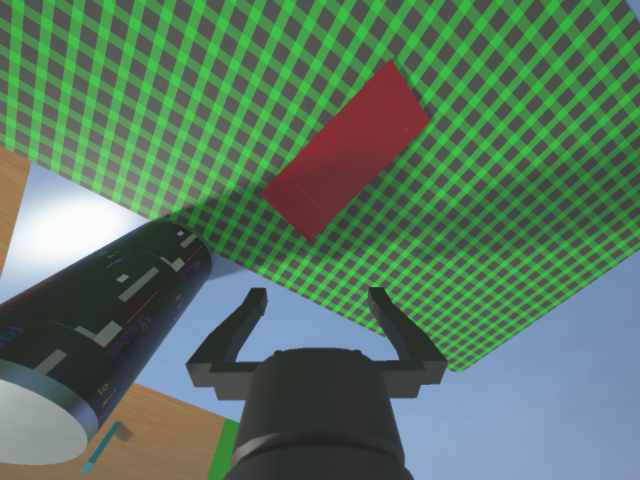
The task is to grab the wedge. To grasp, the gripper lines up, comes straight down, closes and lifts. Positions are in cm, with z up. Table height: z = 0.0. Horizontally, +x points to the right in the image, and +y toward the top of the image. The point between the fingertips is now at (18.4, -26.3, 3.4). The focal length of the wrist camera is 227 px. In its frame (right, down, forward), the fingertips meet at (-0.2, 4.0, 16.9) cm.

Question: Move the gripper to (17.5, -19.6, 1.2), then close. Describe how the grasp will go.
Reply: A finger hits the wedge on the way in.

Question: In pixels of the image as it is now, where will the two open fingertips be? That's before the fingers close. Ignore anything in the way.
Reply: (250, 198) and (357, 198)

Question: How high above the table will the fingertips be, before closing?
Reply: 1.2 cm

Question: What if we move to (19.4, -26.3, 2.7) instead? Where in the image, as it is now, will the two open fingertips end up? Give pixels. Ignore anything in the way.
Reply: (281, 288) and (378, 288)

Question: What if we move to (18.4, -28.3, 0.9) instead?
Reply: (275, 293) and (359, 292)

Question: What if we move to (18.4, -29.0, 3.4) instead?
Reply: (270, 321) and (364, 320)

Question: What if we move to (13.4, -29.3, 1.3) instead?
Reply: (217, 306) and (302, 305)

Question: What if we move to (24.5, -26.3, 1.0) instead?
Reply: (344, 275) and (433, 274)

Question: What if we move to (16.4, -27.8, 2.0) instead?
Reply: (247, 297) and (337, 296)
